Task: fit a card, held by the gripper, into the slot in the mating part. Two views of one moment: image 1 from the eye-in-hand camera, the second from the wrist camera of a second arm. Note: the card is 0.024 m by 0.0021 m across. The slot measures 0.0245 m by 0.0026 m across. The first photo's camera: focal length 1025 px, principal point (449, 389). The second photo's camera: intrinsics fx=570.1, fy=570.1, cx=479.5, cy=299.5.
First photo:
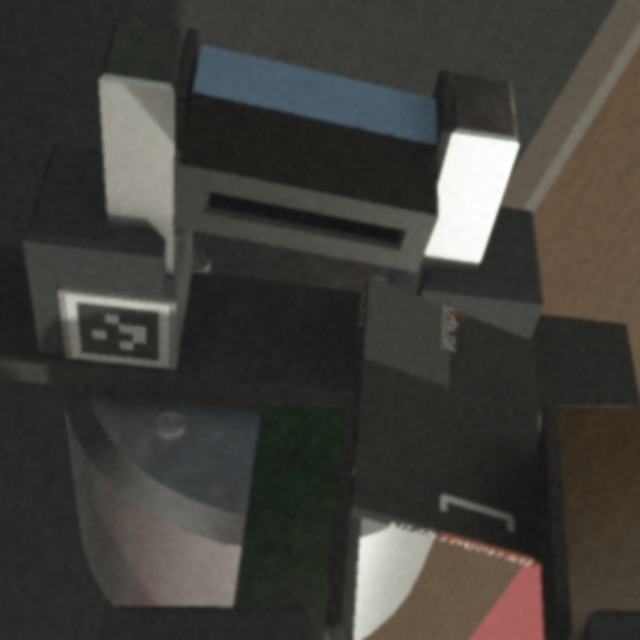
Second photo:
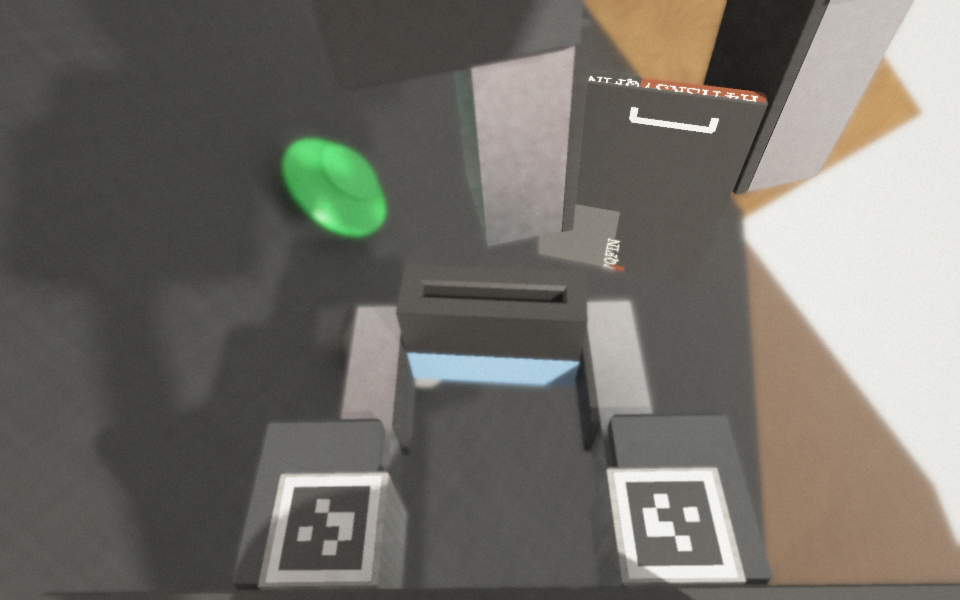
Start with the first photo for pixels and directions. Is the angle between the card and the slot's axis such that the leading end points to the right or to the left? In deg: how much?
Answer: 2° right
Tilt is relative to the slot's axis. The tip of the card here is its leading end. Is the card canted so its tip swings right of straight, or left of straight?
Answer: Right
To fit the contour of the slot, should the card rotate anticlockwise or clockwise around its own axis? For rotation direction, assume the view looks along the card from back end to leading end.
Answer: anticlockwise
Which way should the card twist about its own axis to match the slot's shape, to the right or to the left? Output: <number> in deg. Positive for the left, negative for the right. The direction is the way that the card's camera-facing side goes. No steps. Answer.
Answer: 13
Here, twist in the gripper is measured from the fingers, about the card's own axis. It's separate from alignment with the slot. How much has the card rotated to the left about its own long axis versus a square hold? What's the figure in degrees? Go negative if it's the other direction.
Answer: -30
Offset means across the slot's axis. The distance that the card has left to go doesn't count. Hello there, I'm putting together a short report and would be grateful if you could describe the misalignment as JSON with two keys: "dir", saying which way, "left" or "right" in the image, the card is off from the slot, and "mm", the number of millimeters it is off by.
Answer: {"dir": "right", "mm": 18.6}
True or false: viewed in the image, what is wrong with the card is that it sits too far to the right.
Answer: True
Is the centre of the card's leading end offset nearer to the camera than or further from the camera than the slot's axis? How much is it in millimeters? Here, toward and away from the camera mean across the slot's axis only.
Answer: 5.5 mm further
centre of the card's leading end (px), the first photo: (450, 313)
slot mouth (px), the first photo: (305, 221)
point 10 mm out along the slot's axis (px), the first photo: (301, 279)
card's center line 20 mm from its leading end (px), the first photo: (449, 445)
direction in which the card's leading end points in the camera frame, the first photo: [0.01, -0.80, 0.60]
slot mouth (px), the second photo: (492, 291)
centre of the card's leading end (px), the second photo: (615, 264)
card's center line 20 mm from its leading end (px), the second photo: (634, 166)
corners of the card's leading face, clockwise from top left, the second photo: (541, 245), (695, 275), (694, 285), (538, 254)
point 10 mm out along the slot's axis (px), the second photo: (491, 254)
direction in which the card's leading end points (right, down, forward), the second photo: [0.07, 0.57, 0.82]
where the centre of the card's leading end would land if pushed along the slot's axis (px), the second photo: (605, 302)
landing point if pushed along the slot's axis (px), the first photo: (448, 255)
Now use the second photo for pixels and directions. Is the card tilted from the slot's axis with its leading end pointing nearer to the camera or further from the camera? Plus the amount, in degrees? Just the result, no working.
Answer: 1° further
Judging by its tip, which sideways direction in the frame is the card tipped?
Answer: Right
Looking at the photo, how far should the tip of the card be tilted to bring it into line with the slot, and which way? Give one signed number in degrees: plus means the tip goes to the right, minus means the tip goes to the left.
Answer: -2°
